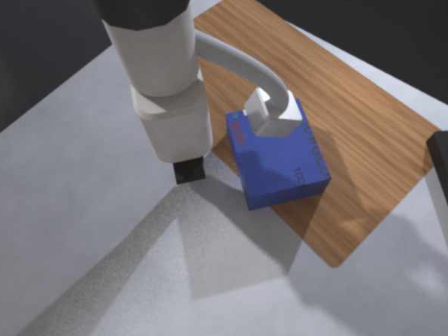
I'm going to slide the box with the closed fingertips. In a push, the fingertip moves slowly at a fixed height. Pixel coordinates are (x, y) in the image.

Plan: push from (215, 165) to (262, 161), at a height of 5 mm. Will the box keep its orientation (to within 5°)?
Yes
